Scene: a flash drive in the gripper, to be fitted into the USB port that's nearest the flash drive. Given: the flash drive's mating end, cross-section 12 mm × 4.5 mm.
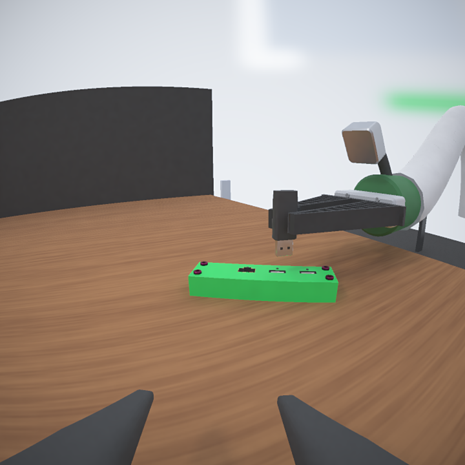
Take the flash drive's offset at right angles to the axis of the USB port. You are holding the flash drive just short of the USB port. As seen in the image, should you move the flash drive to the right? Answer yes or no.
No
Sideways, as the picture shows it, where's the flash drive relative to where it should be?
Too far right
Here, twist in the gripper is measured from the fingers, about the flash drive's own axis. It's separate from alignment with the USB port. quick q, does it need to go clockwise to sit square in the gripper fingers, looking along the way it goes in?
no
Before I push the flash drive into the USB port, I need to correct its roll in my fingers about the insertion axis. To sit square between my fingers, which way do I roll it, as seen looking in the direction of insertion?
Counterclockwise
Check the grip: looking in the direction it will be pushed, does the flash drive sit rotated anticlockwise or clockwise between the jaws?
It sits rotated clockwise between the jaws.
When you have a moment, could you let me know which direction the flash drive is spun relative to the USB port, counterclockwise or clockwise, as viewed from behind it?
Counterclockwise
